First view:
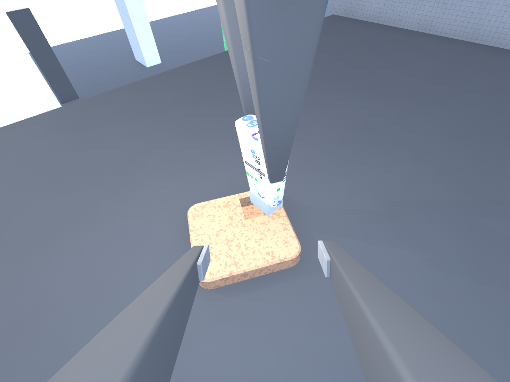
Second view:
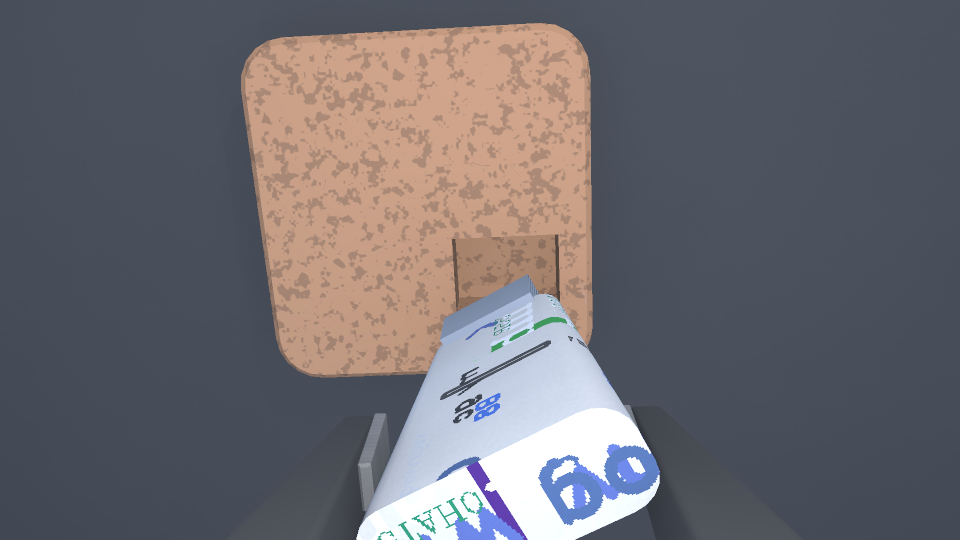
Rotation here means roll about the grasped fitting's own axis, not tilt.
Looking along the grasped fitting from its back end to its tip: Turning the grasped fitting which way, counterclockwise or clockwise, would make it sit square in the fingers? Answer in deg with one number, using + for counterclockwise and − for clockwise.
-27
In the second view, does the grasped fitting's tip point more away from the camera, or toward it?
Away
